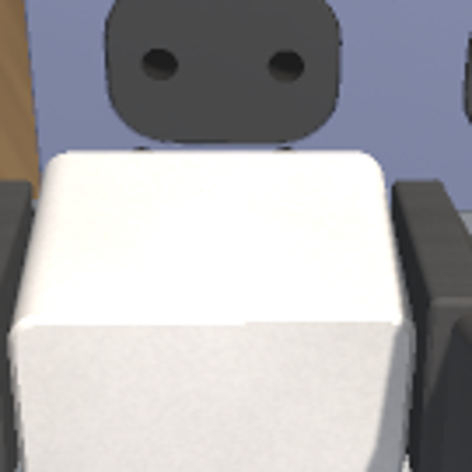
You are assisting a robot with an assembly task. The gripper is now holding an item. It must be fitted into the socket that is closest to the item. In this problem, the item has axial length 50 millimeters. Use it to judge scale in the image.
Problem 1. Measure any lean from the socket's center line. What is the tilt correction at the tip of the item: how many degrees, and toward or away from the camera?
2° toward the camera
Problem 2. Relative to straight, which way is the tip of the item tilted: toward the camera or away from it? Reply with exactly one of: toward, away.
away
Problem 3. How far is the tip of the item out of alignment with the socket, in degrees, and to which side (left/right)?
2 degrees, left
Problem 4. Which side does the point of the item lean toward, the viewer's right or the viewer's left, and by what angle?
The viewer's left, 2°
